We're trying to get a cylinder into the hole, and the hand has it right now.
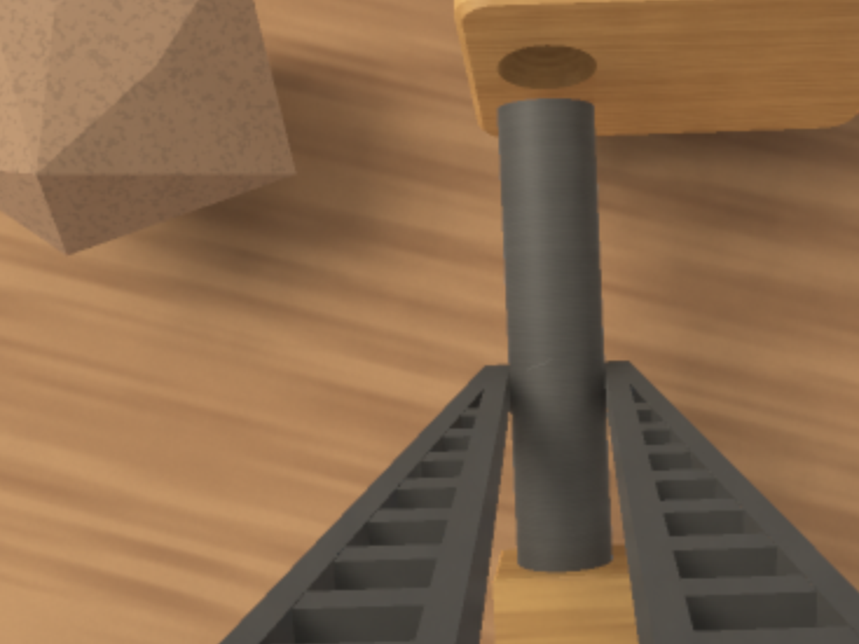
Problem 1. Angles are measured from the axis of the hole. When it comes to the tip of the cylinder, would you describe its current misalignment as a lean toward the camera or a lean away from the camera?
Toward

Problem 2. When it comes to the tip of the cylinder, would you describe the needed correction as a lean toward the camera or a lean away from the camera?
Away

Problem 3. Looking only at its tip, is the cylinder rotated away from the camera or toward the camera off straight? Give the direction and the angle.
Toward the camera, 12°
